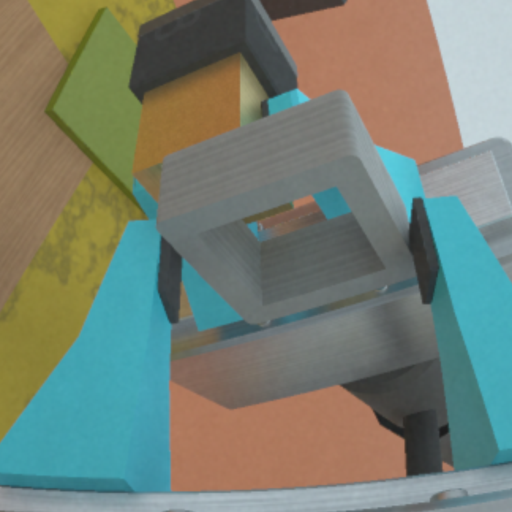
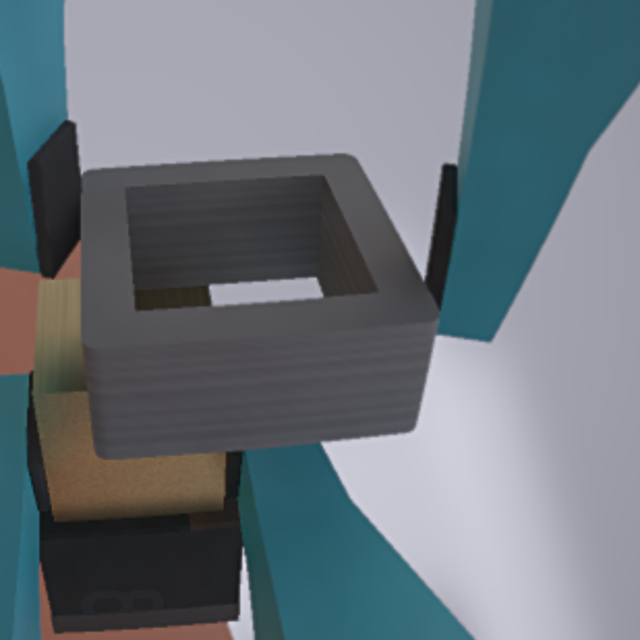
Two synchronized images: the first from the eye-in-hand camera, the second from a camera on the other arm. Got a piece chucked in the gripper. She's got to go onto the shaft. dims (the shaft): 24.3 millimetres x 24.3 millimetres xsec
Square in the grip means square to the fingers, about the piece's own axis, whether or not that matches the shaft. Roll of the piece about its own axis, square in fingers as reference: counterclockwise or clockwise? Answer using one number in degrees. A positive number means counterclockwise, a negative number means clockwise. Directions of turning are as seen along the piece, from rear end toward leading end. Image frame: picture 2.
21

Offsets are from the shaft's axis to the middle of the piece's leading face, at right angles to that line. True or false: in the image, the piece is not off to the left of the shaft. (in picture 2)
True

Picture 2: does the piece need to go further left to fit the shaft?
yes

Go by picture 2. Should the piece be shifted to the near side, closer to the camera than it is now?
No
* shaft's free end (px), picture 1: (214, 192)
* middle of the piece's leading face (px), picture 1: (290, 186)
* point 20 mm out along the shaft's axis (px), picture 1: (212, 272)
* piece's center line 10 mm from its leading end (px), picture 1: (293, 224)
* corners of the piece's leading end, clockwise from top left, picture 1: (159, 157), (344, 85), (407, 210), (248, 262)
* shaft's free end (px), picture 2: (125, 327)
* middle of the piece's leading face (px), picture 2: (238, 344)
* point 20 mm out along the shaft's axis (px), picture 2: (116, 198)
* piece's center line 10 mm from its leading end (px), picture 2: (240, 281)
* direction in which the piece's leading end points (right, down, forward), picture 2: [0.06, 0.83, 0.56]
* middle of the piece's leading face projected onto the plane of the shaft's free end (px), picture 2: (238, 344)
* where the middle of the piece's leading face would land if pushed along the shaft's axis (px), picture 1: (290, 185)

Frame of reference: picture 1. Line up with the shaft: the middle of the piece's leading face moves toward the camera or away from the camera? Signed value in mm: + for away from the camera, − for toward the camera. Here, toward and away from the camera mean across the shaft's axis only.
1

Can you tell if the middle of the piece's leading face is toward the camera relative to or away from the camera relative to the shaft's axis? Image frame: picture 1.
toward

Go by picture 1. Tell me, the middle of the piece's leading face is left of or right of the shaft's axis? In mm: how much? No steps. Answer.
right, 15 mm

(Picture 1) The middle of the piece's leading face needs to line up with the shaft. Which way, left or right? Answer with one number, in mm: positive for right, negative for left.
-15
